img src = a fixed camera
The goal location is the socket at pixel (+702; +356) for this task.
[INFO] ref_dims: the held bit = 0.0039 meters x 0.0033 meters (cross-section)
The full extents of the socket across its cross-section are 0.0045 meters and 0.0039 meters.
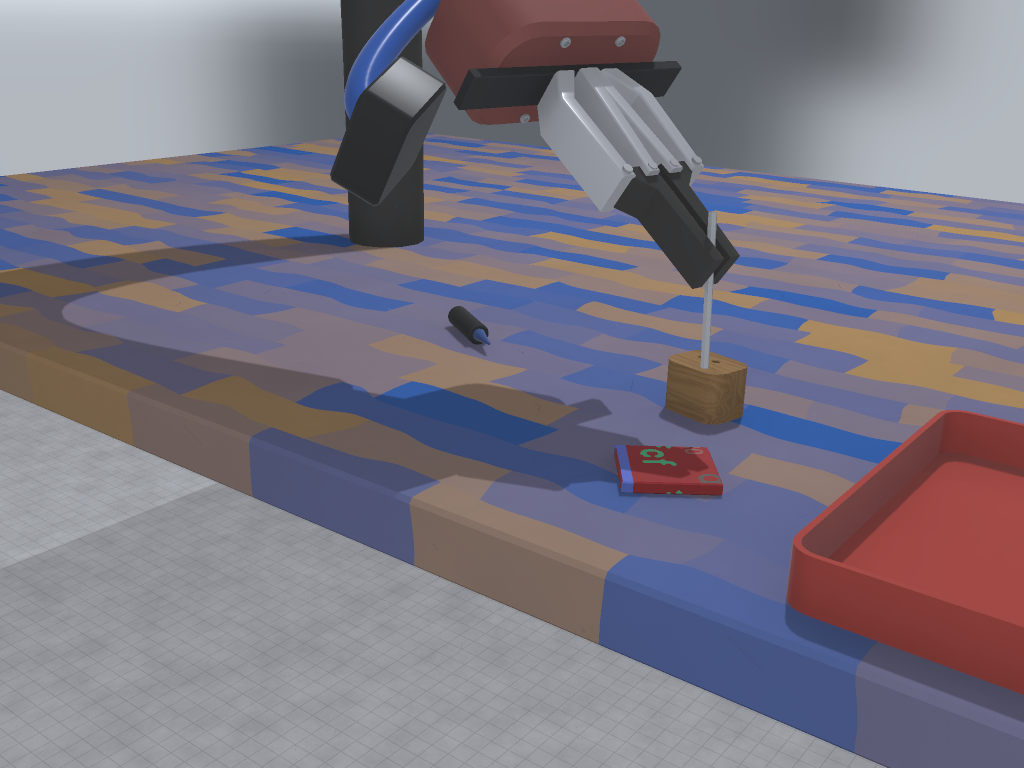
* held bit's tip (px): [704, 367]
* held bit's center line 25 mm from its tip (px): [707, 312]
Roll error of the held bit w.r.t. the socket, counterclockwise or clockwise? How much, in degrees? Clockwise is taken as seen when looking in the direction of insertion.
Unclear from this view: probably between 28° clockwise and 24° counterclockwise. I'd look again from closer, or from another side.
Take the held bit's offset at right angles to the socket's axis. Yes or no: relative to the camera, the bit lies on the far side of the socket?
No
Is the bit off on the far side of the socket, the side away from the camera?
No
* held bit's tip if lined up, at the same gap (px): [703, 339]
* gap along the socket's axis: 9 mm
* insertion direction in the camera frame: [-0.02, 0.94, 0.33]
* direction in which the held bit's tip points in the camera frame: [0.00, 0.96, 0.28]
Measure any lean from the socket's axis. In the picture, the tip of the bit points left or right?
right
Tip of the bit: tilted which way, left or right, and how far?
2° to the right
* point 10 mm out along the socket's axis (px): [704, 336]
